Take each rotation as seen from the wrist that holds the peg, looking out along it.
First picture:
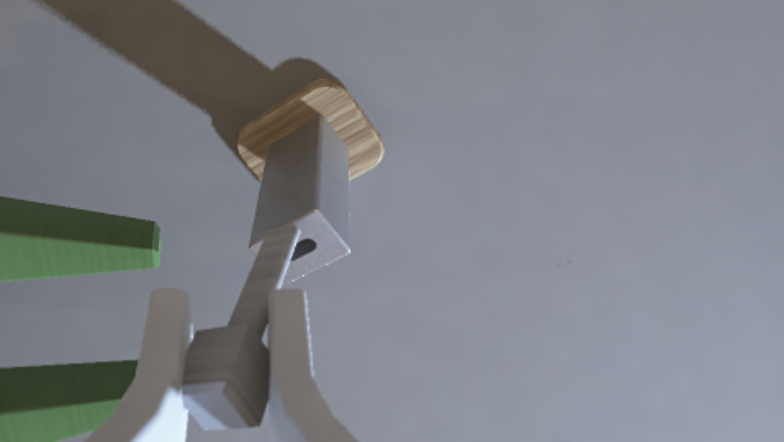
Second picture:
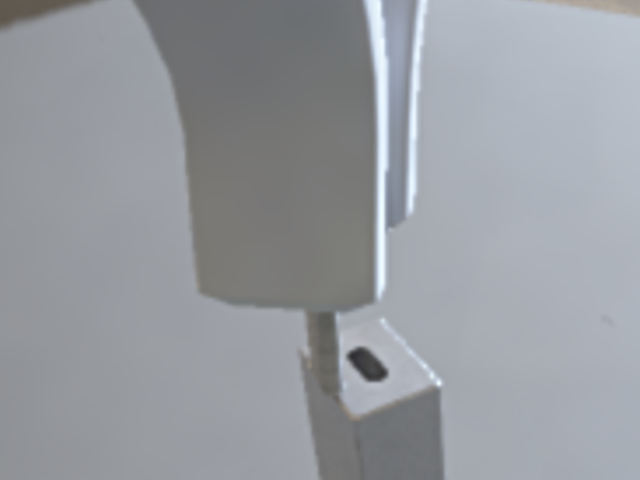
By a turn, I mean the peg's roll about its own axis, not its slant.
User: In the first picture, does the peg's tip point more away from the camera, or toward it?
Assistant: away
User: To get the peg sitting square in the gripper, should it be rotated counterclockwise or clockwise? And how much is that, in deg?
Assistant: clockwise, 29°
